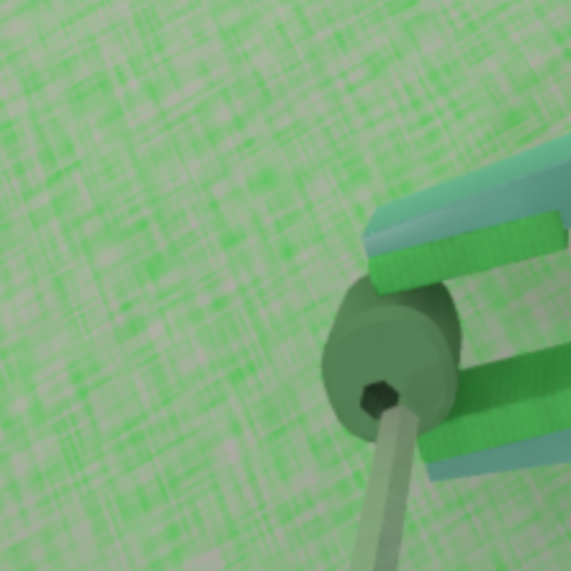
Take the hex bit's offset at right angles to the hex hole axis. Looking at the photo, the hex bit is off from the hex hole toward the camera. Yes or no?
Yes
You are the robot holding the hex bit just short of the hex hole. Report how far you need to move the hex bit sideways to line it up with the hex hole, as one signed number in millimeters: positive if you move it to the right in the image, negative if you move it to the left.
-3 mm
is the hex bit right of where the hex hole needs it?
yes
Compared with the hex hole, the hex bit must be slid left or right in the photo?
Left
